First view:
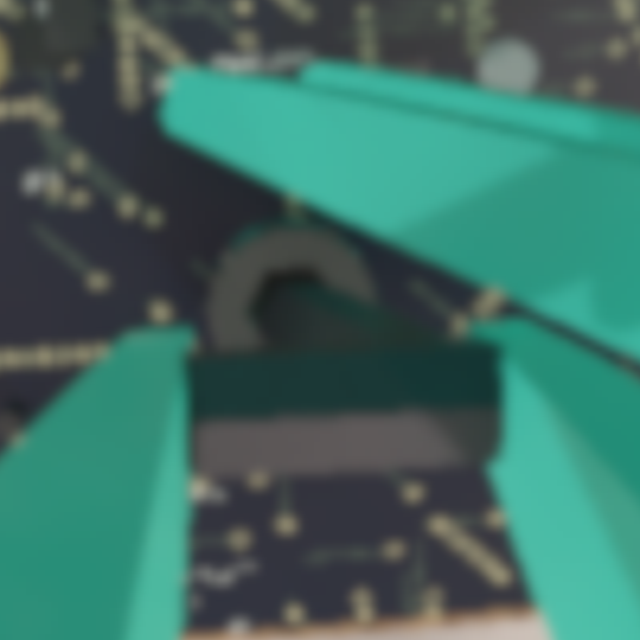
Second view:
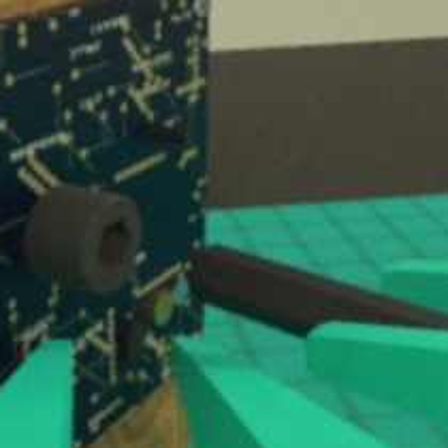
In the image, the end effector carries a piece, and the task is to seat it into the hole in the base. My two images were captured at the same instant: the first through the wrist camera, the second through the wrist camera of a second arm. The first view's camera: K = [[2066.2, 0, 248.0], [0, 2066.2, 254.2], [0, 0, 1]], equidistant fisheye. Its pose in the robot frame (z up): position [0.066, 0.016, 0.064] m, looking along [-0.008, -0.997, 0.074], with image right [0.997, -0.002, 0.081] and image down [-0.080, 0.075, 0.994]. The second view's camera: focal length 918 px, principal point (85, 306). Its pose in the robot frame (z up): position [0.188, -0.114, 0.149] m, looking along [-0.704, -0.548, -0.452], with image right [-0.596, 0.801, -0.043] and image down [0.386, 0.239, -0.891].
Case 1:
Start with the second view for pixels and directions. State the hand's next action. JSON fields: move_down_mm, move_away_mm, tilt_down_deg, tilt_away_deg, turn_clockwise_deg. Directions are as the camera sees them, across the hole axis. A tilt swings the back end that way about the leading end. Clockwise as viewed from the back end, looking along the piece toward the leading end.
{"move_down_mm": -0.3, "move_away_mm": 0.6, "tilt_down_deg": -4, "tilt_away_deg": 8, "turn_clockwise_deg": -3}
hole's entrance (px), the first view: (293, 309)
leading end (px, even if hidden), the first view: (304, 328)
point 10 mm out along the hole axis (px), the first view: (295, 319)
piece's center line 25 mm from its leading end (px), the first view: (357, 359)
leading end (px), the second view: (202, 270)
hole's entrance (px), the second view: (114, 246)
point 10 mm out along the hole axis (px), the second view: (162, 258)
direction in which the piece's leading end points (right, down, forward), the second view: [-0.70, -0.29, 0.66]
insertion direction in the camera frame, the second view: [-0.80, -0.24, 0.55]
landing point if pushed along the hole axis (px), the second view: (111, 247)
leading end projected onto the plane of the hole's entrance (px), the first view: (300, 309)
